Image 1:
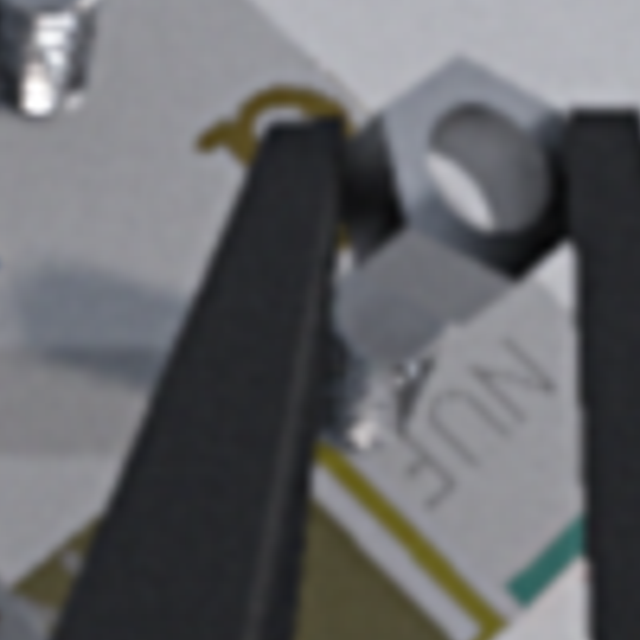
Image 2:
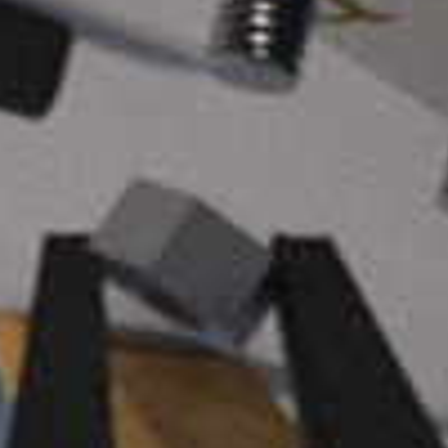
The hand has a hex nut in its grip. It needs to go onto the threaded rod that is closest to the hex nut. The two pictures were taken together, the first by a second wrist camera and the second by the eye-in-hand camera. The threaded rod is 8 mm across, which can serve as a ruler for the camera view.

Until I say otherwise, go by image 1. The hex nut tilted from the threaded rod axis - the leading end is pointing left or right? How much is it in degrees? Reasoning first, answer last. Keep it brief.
Leading end at [430, 214]
10 mm back along its center line: [516, 143]
If it were straight, that would be at [464, 129]
The difference has a component of 53.8 px right
At about 17.45 px/mm, that's 53.8 / 17.45 = 3.1 mm
Its back end leans asin(3.1 / 10) = 18° that way, so its leading end points left
Final answer: 18° left
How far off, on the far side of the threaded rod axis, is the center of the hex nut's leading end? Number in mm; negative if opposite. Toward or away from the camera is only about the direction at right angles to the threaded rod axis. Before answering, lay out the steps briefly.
Image 1: leading end at [430, 214], threaded rod at [393, 307]
Image 2: leading end at [210, 230], threaded rod at [249, 78]
Let g be the gap along the axis, d the offset away from image 1's camera, and s the offset to the right in image 1
s ≈ 0.0 mm
In image 1 it looks 6.0 mm out along the axis: 0.48 g + 0.88 d = 6.0
In image 2 it looks 12.0 mm out along the axis: 0.96 g + 0.26 d - 0.1 s = 12.0
Solving: g = 12.5 mm, d = 0.0 mm
Final answer: 0.0
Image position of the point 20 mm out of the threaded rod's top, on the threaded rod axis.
[455, 150]
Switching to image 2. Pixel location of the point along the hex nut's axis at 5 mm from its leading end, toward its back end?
[175, 283]
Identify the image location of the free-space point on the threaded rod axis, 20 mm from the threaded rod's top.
[187, 323]
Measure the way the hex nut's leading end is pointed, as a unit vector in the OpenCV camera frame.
[0.55, -0.81, 0.17]
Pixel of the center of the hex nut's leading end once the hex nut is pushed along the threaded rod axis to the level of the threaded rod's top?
[249, 77]
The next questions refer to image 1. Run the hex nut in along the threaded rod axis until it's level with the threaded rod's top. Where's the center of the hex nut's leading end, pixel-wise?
[393, 308]
